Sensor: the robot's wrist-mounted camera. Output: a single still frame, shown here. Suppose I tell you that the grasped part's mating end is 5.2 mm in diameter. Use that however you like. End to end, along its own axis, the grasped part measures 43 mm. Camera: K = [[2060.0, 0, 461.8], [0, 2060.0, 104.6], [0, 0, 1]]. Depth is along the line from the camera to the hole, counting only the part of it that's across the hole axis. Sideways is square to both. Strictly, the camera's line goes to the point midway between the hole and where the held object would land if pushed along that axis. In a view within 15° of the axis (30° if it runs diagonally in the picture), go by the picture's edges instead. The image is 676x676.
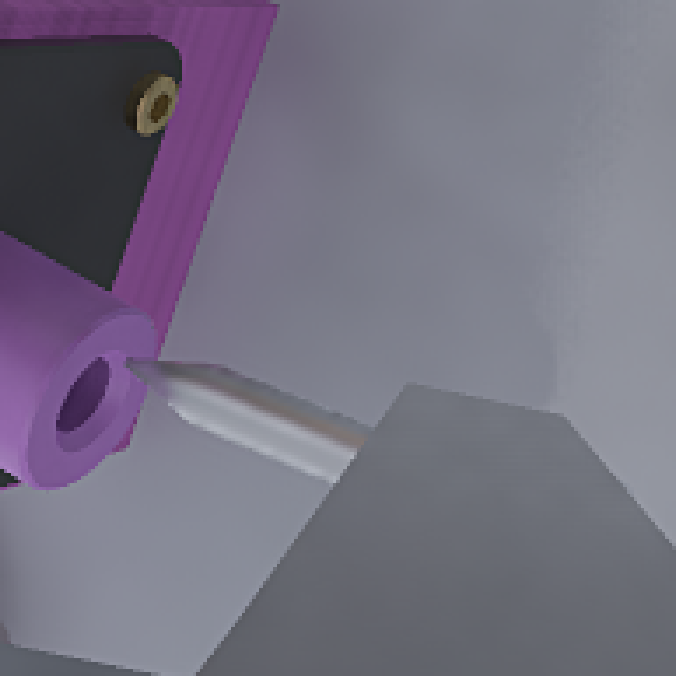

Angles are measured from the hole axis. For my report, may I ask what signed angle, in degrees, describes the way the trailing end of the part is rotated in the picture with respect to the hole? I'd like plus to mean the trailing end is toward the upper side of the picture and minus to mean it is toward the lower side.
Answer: +6.3°
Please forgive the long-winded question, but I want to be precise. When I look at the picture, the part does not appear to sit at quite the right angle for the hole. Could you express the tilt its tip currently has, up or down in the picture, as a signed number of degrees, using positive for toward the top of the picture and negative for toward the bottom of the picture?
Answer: -6.3°
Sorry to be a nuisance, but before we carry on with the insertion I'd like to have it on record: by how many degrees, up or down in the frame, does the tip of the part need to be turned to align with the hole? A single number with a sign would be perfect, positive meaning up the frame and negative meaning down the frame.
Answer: +6.3°
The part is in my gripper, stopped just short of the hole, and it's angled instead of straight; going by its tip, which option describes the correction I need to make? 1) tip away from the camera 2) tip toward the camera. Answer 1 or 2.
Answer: 2
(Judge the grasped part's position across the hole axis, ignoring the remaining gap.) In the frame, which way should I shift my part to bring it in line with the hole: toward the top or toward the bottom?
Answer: bottom
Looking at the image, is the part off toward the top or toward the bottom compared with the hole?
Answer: It's off toward the top of the image.
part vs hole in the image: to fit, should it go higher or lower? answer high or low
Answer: low
